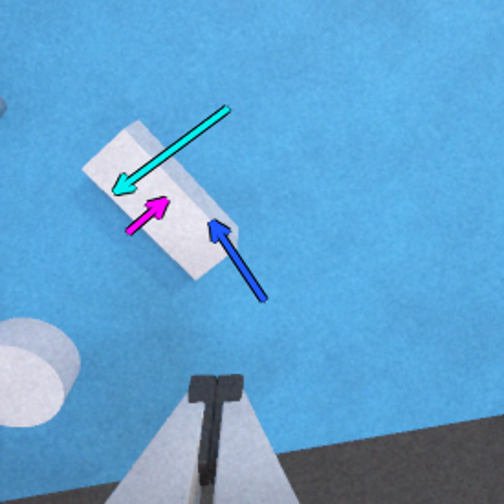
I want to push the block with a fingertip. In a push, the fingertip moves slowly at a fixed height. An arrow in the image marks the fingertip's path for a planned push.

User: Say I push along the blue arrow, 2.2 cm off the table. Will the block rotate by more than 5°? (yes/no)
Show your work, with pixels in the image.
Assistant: The push goes from (263, 299) to (212, 223).
In the image, it goes mostly up.
The center of mass is at (167, 200). Projected to the push's height, it's at (165, 204).
The push's line passes right of the center of mass.
Pushing up, right of the center of mass, turns it counterclockwise.
Answer: yes
